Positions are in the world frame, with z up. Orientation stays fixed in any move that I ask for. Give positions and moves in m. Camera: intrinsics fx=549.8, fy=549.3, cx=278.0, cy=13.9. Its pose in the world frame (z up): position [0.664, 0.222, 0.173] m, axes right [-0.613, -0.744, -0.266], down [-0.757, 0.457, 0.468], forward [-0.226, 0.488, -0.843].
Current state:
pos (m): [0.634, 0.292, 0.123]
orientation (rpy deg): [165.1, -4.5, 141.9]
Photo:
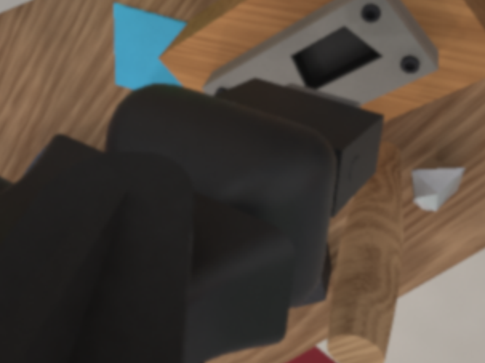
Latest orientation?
[165.1, -4.5, 141.9]
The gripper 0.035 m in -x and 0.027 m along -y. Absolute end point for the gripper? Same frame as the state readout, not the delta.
[0.599, 0.265, 0.123]
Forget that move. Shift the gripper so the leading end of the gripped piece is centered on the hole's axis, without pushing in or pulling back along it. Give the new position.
[0.636, 0.294, 0.123]
